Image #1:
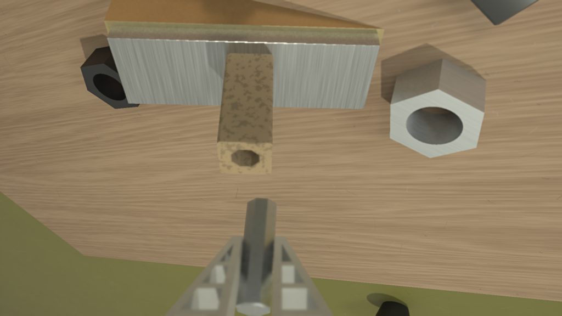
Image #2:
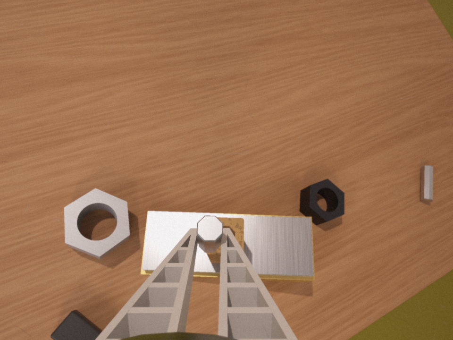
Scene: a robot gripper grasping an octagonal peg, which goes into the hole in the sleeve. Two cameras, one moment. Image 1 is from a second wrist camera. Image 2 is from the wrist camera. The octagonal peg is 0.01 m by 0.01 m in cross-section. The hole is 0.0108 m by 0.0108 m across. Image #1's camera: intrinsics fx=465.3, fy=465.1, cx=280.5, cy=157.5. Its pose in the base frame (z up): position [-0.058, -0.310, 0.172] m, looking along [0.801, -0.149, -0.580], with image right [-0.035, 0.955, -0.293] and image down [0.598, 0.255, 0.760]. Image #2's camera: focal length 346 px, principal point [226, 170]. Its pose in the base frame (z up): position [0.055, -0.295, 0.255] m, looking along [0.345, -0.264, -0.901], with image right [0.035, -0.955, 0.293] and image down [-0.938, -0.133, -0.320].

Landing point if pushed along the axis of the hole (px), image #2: [211, 249]
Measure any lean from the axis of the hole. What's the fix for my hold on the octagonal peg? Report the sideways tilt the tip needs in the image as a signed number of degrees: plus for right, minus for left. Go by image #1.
-3°
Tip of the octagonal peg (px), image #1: [262, 204]
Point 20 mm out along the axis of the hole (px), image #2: [225, 229]
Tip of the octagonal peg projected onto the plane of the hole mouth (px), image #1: [264, 147]
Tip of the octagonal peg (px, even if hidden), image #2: [209, 242]
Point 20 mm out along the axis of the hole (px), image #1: [242, 203]
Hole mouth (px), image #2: [225, 235]
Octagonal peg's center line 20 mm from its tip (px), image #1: [257, 259]
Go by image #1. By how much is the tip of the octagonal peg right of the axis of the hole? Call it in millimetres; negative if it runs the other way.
+7
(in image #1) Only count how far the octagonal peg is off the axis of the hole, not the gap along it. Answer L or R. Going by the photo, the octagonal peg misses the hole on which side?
R
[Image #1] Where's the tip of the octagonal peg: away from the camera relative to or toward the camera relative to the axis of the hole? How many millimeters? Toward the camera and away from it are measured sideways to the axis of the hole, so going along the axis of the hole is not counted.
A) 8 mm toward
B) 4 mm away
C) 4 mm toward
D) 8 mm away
A
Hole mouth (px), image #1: [245, 158]
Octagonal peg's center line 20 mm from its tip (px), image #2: [209, 235]
